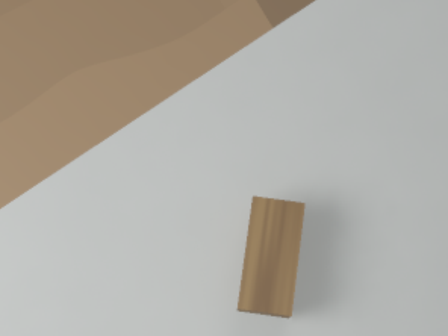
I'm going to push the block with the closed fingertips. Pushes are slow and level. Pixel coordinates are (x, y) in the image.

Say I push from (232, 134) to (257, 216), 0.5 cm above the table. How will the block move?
It slides along with almost no turn.
